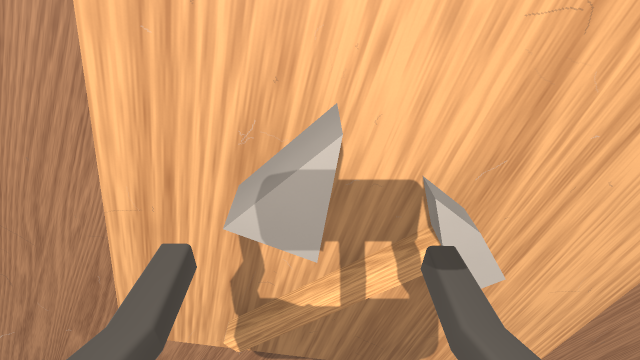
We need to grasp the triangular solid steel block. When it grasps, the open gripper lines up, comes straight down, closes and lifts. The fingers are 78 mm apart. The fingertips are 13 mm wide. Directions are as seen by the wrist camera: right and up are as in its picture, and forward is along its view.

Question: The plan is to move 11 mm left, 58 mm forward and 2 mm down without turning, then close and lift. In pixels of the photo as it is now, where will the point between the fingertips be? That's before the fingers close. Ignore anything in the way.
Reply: [292, 232]

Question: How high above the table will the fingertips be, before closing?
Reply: 14 mm

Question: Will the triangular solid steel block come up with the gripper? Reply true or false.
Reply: false

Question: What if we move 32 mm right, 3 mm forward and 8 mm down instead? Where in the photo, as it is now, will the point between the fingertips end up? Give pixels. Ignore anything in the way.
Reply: [402, 280]

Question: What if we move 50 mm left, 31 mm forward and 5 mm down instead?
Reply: [198, 252]

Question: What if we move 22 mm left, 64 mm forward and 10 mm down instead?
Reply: [273, 245]

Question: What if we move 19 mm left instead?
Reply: [254, 258]
